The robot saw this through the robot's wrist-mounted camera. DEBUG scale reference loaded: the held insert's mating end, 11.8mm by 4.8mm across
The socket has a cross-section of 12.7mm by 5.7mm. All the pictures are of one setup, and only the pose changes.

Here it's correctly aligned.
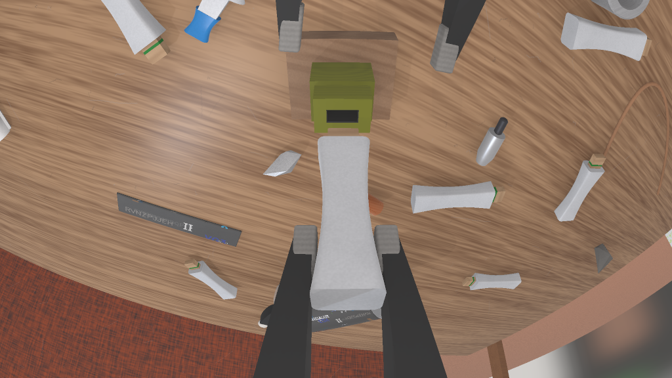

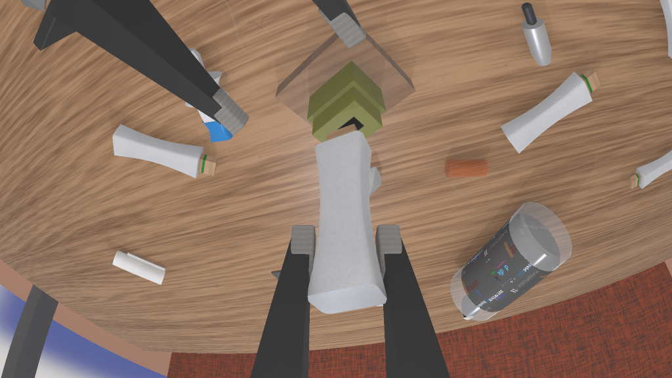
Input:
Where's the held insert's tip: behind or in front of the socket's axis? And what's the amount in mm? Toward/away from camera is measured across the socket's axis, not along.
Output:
In front, 3.6 mm

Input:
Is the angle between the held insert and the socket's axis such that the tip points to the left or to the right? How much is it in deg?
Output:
0.0 deg

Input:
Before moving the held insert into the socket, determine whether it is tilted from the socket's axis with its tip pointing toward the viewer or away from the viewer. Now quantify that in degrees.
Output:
0.0 deg

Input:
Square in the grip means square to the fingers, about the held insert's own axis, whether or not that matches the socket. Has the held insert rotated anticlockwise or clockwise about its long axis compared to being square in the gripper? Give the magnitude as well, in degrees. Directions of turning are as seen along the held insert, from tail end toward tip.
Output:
Anticlockwise, 24.3 deg

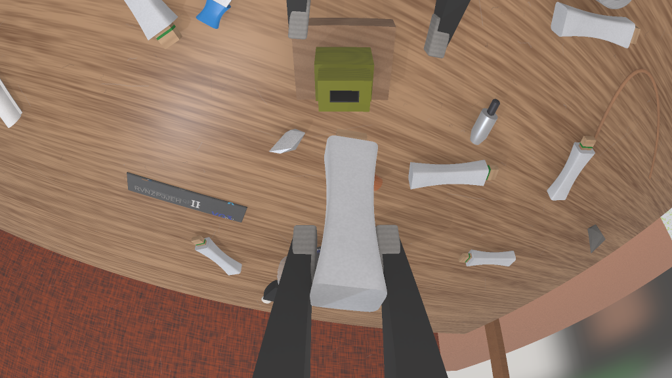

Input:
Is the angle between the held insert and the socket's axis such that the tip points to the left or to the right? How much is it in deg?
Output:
Right, 2.5 deg

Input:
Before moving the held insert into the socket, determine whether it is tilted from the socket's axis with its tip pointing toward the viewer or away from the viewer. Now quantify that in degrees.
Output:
Away, 4.9 deg

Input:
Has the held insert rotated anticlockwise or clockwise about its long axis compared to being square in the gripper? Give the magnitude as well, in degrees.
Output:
Clockwise, 9.0 deg

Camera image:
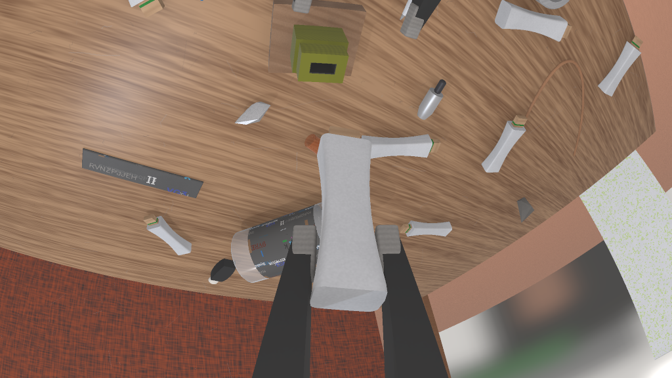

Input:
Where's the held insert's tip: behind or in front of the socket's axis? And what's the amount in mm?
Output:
In front, 2.6 mm

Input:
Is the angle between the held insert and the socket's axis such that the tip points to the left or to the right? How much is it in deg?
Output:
Right, 8.0 deg

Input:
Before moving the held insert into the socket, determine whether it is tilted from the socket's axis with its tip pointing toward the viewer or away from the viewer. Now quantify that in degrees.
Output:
Away, 7.7 deg

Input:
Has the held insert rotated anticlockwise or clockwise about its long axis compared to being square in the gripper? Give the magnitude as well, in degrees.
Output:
Clockwise, 11.5 deg

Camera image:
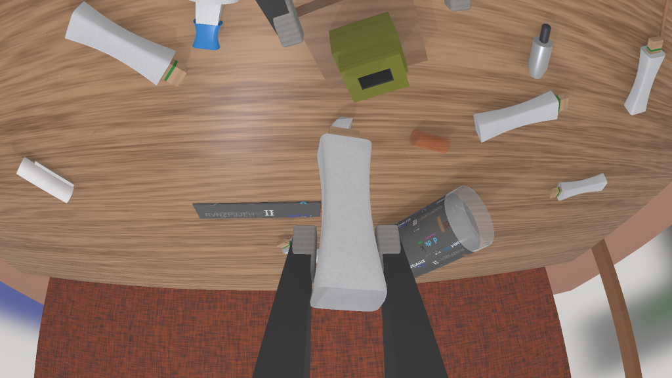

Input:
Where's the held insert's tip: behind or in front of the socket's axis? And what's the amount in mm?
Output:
Behind, 11.5 mm

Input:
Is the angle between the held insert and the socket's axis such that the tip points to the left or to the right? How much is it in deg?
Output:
Right, 1.8 deg

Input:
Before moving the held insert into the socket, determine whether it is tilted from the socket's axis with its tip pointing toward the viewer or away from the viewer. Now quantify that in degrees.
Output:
Away, 10.5 deg

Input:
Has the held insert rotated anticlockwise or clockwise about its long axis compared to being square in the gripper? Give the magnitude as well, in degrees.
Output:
Clockwise, 10.3 deg

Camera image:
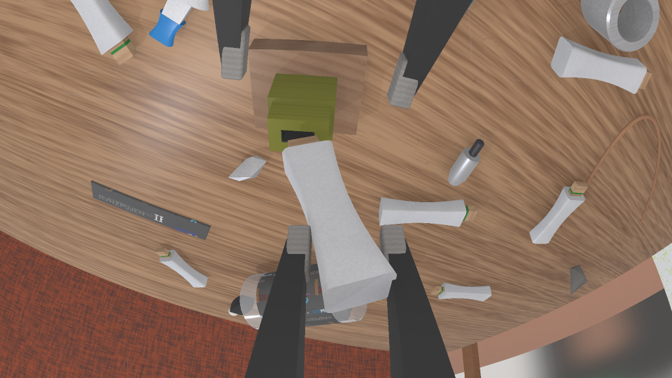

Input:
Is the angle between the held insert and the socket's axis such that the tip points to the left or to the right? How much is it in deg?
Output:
Left, 16.3 deg

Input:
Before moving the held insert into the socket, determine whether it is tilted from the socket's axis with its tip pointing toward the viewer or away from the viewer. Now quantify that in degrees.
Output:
Away, 11.0 deg

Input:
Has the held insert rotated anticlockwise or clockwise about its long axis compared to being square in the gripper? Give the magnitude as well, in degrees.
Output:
Anticlockwise, 0.9 deg

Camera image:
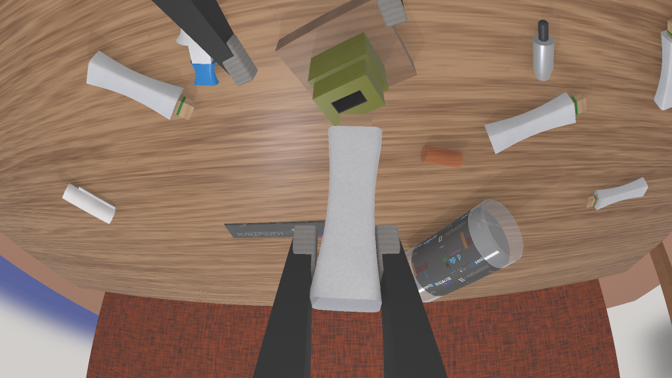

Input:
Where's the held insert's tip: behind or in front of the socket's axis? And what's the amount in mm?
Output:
In front, 1.0 mm

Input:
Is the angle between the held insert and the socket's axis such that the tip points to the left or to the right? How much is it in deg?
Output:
Right, 3.5 deg

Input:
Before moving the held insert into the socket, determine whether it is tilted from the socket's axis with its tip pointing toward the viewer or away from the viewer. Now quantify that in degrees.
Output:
Toward, 1.9 deg

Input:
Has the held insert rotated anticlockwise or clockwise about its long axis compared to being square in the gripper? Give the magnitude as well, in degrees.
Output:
Anticlockwise, 3.3 deg

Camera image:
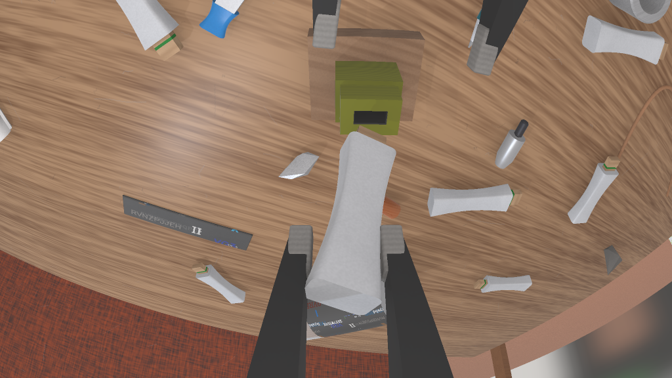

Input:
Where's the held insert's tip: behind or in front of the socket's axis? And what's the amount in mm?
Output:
Behind, 3.8 mm

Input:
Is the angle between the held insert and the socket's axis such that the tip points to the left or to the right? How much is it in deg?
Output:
Right, 10.2 deg

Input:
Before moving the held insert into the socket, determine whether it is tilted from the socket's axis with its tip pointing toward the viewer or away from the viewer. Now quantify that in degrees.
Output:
Away, 2.6 deg

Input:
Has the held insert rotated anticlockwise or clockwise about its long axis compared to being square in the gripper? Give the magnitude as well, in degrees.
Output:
Clockwise, 21.8 deg
